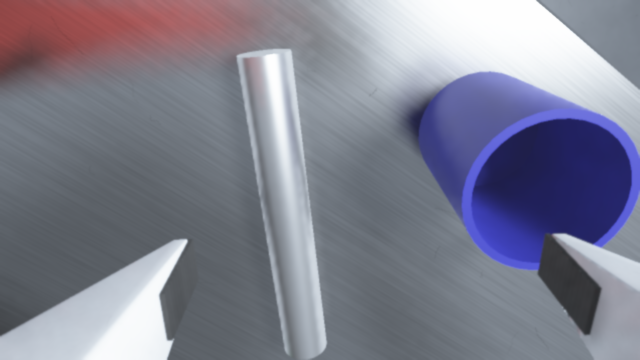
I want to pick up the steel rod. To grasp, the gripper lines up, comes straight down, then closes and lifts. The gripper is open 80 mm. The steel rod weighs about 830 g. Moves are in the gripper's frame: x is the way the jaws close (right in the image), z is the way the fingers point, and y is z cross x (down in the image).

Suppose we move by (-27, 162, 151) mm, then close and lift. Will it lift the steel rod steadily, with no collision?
No.

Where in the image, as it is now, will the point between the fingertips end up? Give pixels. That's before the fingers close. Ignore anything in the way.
(301, 346)

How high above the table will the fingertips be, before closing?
6 mm

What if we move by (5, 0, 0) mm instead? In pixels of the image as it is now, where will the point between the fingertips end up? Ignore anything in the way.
(387, 256)

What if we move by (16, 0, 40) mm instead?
(406, 187)

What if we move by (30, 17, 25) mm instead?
(459, 258)
